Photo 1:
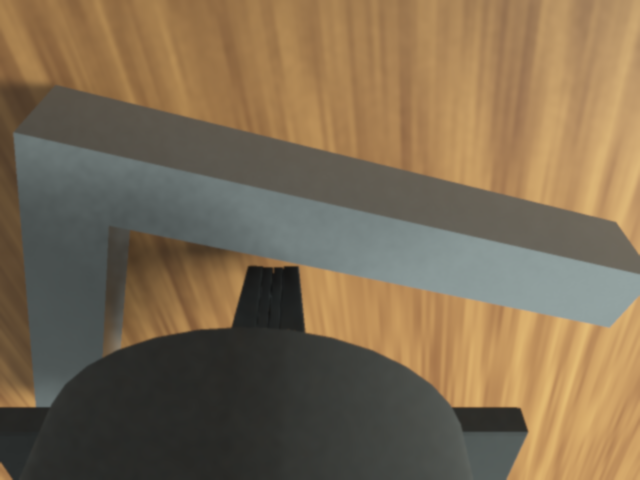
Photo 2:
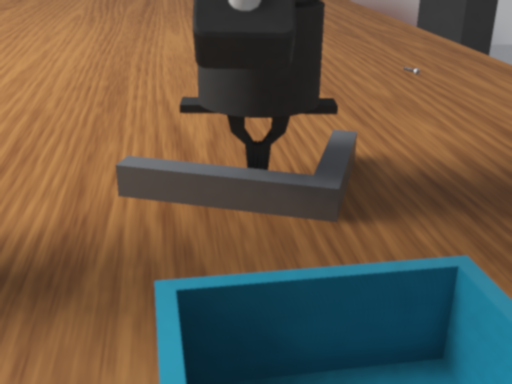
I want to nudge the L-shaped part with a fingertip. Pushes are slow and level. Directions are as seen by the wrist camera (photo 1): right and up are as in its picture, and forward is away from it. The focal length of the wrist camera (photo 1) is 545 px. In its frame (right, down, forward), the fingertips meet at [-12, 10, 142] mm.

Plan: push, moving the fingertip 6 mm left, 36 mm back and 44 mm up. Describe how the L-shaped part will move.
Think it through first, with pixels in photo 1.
The push goes from [274, 278] to [229, 63].
In photo 1, it goes mostly up.
The center of mass is at [232, 263].
The push's line passes right of the center of mass.
Pushing up, right of the center of mass, turns it counterclockwise.
Answer: It slides, and turns counterclockwise by about 15° (seen from above).
